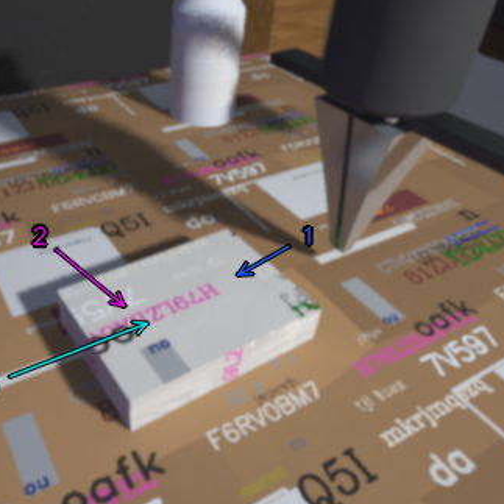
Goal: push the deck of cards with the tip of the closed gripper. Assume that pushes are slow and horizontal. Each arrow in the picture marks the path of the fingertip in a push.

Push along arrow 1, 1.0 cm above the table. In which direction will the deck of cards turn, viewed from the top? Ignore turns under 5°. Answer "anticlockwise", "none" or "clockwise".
none
